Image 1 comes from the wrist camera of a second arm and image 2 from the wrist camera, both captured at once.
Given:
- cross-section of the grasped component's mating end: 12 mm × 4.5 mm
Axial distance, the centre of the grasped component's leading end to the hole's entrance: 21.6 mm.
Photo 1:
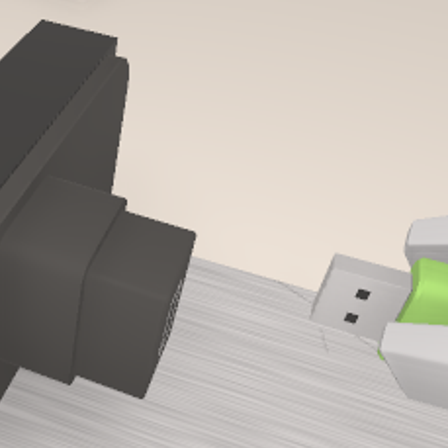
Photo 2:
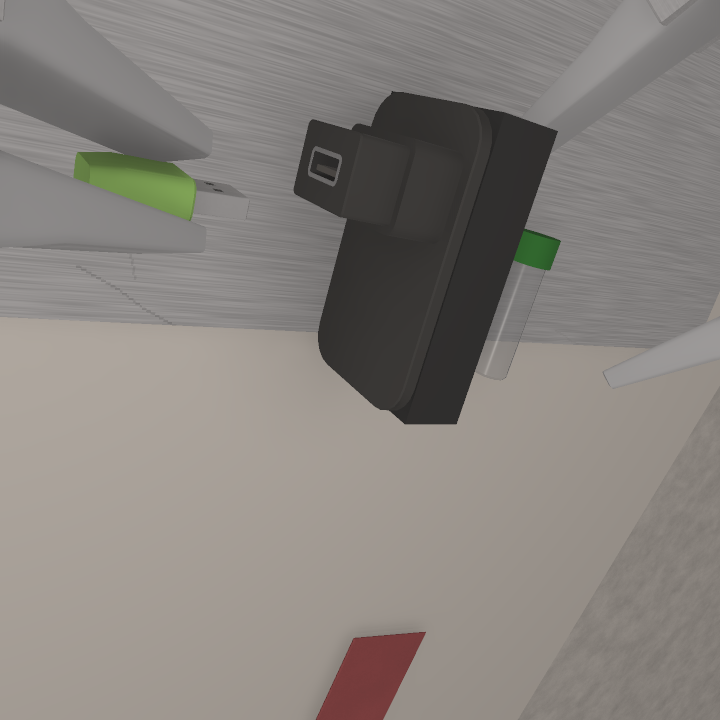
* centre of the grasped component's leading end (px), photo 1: (321, 287)
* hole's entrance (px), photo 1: (169, 318)
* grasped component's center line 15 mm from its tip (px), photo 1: (417, 314)
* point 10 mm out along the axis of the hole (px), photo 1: (228, 337)
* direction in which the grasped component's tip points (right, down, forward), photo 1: [-0.93, -0.29, 0.23]
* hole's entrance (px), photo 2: (324, 165)
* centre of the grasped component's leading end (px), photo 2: (238, 202)
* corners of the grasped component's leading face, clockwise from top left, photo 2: (230, 184), (250, 199), (246, 220), (226, 205)
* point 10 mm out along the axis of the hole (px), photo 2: (285, 156)
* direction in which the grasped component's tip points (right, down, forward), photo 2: [0.83, 0.02, 0.55]
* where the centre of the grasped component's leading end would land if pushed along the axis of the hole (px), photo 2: (327, 219)
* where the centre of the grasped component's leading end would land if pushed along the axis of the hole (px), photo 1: (194, 248)
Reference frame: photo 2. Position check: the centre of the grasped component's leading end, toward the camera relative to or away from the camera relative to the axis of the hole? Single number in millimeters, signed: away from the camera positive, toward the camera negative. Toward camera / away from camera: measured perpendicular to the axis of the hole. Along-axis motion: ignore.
-6
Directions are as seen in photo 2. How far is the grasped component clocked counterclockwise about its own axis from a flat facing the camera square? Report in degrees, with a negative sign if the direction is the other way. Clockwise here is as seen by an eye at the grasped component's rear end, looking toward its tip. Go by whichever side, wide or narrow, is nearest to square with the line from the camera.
-12
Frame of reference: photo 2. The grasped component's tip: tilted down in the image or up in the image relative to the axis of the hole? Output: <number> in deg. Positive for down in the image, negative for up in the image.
-2
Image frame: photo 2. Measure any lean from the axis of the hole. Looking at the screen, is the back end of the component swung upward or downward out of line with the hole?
downward
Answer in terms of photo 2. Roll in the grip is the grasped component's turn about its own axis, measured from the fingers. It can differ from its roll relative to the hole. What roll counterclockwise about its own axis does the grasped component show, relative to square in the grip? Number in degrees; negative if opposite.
-25
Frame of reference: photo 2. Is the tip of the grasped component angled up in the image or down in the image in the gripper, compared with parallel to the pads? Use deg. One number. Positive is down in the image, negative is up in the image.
-2
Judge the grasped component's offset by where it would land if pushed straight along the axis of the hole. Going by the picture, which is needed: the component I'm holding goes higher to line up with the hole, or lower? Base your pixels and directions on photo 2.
higher
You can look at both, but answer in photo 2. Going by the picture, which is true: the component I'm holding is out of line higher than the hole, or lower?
lower
